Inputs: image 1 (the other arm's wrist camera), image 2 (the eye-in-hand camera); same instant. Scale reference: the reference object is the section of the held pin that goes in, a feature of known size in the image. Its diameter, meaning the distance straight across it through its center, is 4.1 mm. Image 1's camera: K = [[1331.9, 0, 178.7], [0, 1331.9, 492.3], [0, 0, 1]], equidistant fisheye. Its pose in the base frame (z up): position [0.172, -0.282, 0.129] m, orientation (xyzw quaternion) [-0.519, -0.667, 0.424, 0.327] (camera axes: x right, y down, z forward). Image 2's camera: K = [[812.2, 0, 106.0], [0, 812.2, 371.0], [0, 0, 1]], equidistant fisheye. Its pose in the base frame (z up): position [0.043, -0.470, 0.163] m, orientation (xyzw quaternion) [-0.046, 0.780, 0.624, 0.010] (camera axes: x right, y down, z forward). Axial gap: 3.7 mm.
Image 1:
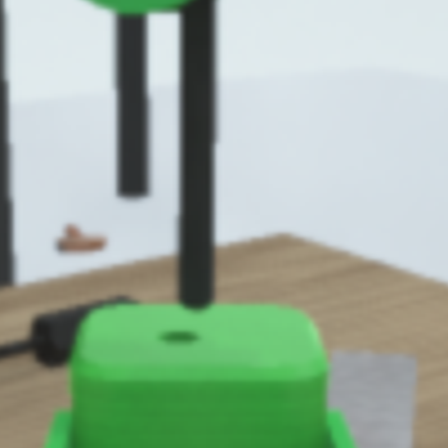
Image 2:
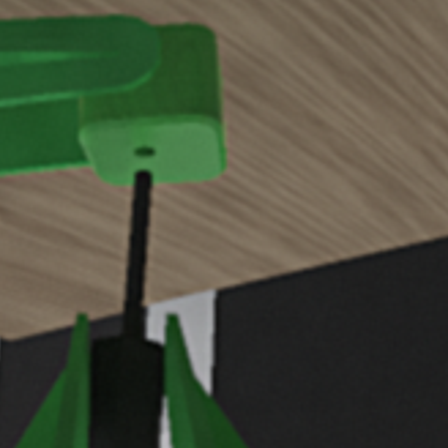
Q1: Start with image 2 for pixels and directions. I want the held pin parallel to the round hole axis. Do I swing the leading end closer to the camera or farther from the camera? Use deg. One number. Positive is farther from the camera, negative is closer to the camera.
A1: +0.8
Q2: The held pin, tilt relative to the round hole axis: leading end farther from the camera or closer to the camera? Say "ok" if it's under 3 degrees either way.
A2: ok
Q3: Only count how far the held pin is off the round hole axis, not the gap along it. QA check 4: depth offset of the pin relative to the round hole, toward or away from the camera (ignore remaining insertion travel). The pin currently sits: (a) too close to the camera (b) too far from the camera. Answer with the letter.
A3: b
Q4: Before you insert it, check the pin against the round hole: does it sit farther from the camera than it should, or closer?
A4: Farther
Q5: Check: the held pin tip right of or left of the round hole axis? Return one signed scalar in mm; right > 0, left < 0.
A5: 0
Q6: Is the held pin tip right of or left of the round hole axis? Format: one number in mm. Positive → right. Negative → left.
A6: 0
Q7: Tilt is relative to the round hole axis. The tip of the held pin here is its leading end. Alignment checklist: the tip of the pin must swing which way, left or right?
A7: left
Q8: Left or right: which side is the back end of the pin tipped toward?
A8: Left
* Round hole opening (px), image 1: (178, 337)
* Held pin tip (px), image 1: (195, 307)
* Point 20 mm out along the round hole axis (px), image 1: (178, 164)
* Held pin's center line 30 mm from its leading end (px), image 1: (198, 43)
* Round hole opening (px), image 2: (144, 152)
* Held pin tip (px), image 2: (143, 171)
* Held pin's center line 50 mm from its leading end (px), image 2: (125, 404)
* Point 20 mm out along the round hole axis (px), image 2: (145, 238)
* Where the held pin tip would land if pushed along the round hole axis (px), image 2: (143, 156)
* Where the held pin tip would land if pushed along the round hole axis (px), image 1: (195, 338)
